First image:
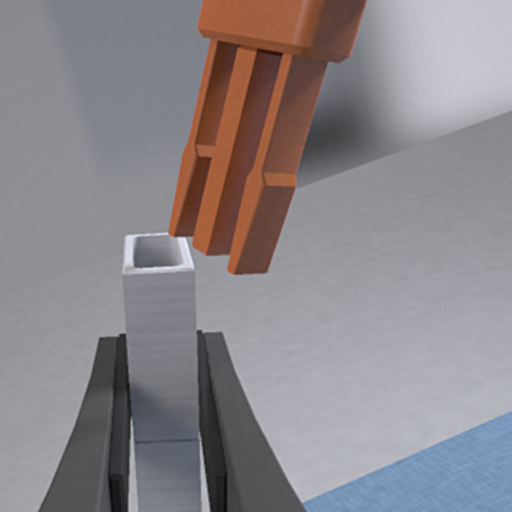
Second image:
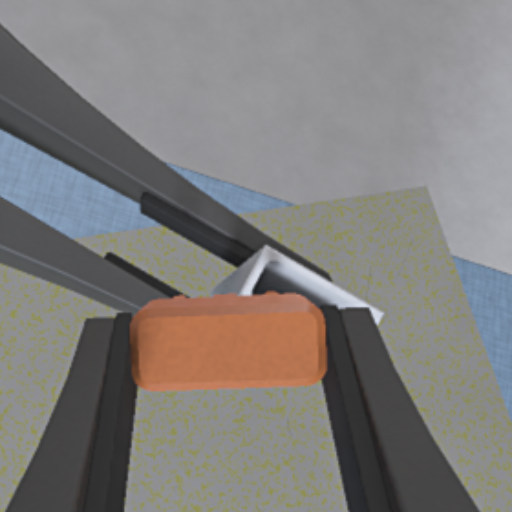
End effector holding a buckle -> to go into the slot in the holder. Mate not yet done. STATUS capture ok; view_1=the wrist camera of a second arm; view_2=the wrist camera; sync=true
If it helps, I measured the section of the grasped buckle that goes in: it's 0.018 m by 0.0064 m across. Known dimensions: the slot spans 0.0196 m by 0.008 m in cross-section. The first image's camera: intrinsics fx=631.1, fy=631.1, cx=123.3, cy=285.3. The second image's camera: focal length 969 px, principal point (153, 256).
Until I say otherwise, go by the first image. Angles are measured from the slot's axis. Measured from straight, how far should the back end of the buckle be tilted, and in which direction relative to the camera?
2°, away from the camera
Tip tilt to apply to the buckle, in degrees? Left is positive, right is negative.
-14°
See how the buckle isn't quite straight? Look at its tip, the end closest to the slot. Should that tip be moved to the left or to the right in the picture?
Right
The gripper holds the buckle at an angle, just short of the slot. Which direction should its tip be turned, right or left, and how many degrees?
Right, 14 degrees
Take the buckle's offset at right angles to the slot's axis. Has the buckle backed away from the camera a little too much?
No
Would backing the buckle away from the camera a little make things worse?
No
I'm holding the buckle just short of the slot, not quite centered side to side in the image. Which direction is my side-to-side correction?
Leftward.
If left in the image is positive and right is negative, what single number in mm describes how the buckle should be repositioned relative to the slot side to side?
+9.1 mm
